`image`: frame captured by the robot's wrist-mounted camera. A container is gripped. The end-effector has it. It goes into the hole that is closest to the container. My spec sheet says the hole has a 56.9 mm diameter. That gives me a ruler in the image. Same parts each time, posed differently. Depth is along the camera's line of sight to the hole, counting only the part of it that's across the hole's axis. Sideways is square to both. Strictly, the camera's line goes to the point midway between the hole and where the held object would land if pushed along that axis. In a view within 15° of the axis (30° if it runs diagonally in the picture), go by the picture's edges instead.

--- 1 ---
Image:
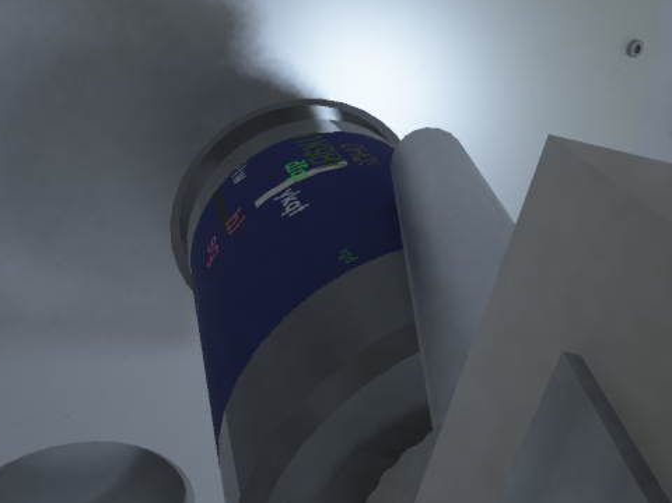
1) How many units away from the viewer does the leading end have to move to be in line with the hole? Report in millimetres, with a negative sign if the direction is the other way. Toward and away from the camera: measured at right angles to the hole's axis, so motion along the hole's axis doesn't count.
0.2
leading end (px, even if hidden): (309, 231)
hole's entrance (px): (304, 224)

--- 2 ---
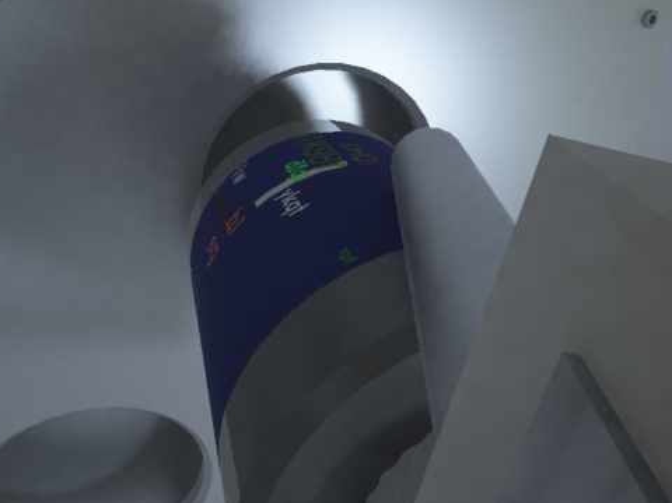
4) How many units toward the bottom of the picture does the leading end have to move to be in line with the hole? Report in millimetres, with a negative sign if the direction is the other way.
-6.6
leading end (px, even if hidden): (309, 231)
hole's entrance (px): (324, 190)

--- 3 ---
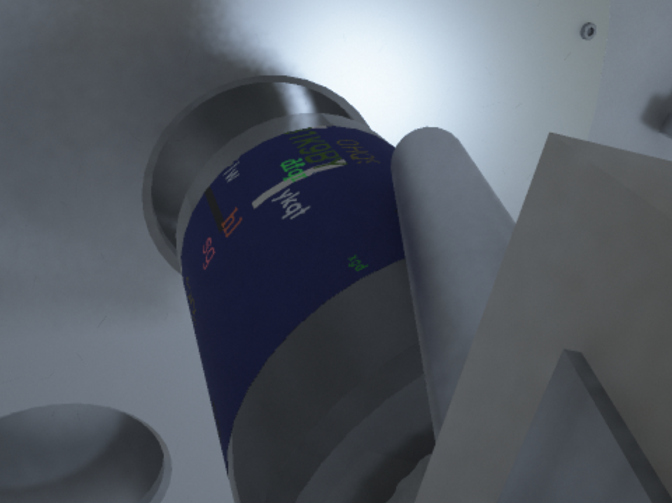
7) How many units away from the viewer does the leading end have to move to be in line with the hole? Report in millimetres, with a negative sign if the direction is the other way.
-1.9
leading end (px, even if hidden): (300, 225)
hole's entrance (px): (271, 196)

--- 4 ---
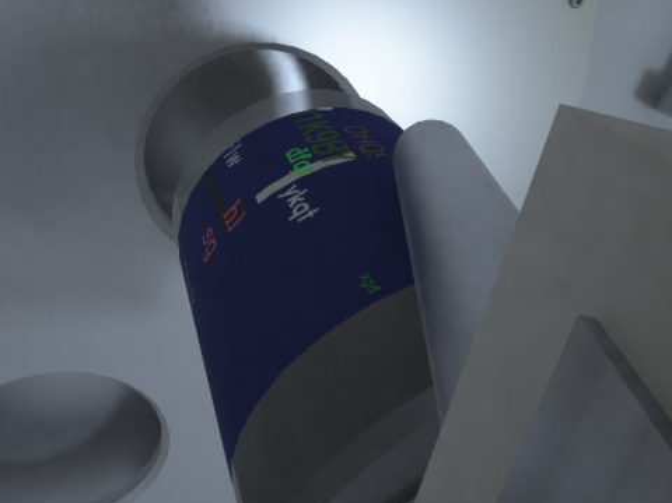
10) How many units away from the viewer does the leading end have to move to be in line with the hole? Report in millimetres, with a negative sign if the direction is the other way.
-2.3
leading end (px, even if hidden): (299, 200)
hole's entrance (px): (263, 164)

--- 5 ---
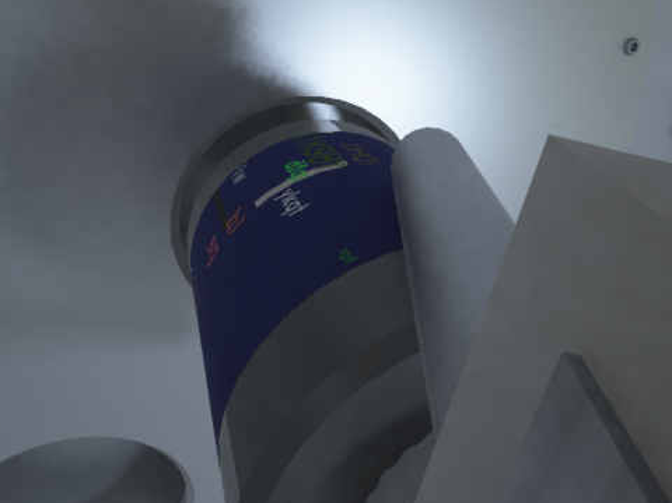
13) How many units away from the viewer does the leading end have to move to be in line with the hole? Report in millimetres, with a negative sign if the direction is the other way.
0.0
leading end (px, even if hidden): (309, 231)
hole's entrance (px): (303, 220)

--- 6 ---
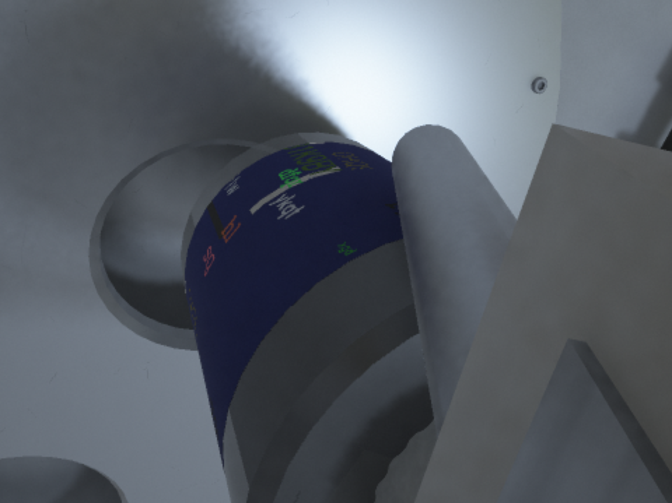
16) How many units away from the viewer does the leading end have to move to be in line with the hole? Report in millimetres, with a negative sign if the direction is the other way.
3.4
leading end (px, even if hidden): (302, 245)
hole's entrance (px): (221, 253)

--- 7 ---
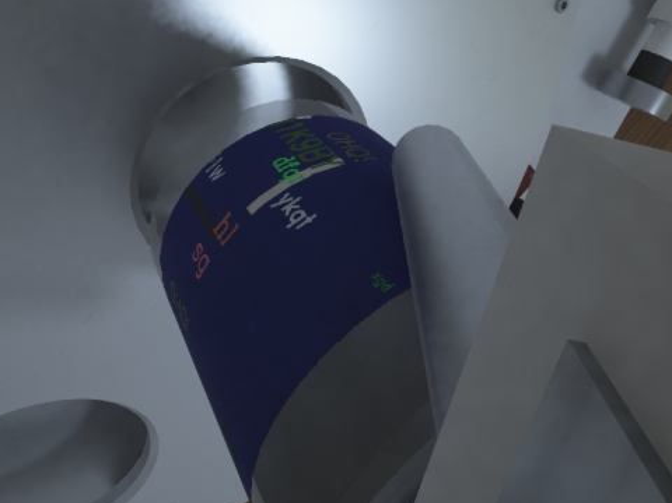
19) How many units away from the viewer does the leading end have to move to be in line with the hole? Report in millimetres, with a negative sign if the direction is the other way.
1.6
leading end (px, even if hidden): (276, 212)
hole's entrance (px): (262, 179)

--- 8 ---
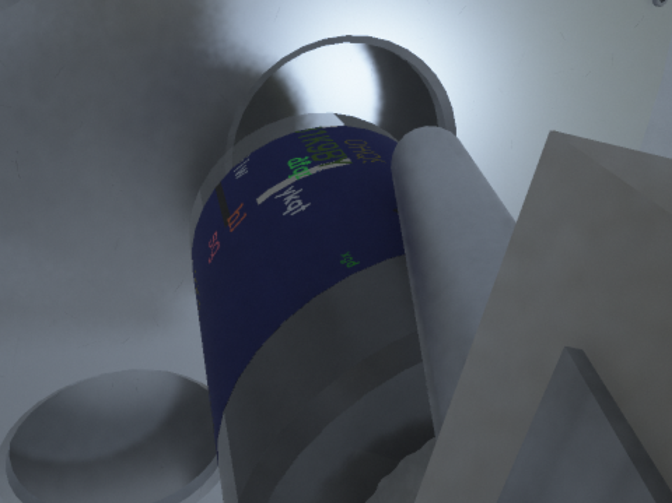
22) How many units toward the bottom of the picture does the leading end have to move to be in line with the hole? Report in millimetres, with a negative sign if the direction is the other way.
-9.5
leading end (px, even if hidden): (312, 224)
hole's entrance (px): (348, 160)
